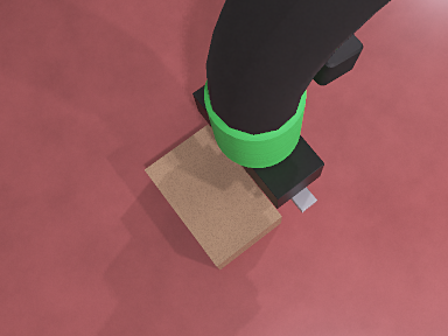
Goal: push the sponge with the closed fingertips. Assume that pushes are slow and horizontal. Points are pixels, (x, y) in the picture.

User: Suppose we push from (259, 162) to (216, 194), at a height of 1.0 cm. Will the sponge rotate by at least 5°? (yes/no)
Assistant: no
